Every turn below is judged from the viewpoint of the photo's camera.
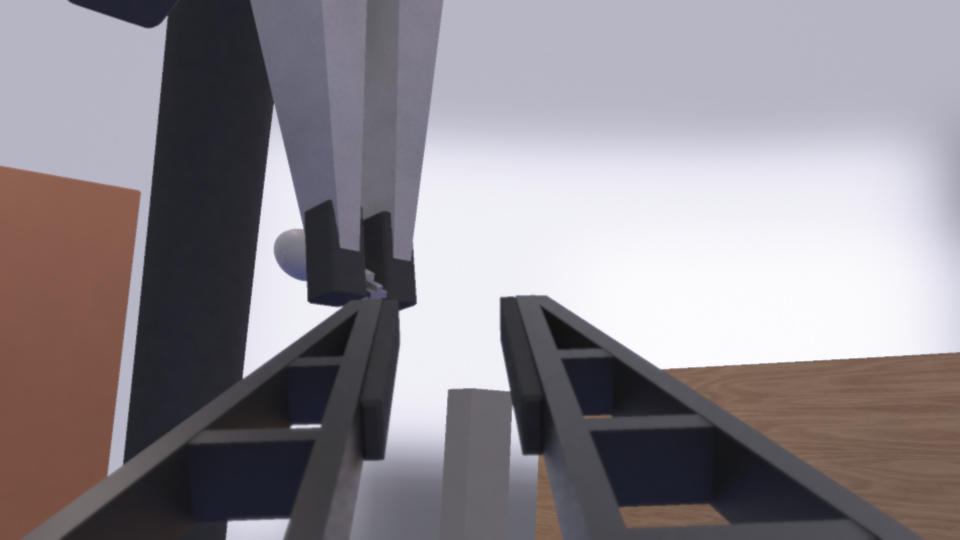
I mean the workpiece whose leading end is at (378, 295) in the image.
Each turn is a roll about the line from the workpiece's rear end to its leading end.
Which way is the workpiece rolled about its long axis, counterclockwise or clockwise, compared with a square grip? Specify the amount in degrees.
Counterclockwise, 11.7 degrees
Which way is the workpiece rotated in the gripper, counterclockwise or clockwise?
Counterclockwise
